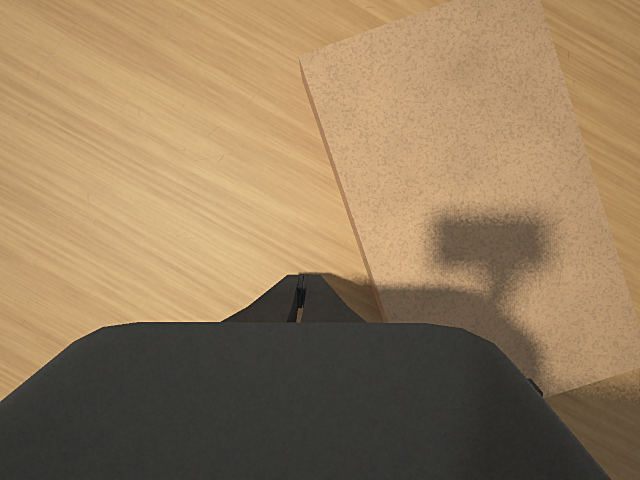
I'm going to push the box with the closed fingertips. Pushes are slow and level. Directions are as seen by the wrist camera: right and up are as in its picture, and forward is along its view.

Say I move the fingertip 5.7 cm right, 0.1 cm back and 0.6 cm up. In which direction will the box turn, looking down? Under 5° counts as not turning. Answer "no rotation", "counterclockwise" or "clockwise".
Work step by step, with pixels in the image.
The push goes from (304, 283) to (417, 271).
In the image, it goes mostly right.
The center of mass is at (465, 213).
The push's line passes below the center of mass.
Pushing right, below the center of mass, turns it counterclockwise.
Answer: counterclockwise
